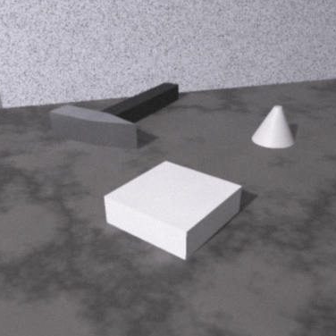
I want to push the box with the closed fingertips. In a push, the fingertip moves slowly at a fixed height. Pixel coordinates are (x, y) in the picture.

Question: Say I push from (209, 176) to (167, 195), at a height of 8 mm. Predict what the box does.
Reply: It slides, and turns counterclockwise by about 15° (seen from above).
